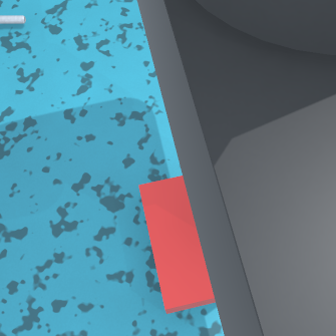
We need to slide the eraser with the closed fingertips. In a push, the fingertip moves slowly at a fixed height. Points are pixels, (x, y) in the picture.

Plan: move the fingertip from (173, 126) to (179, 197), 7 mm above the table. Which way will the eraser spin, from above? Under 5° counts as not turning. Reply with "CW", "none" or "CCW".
none
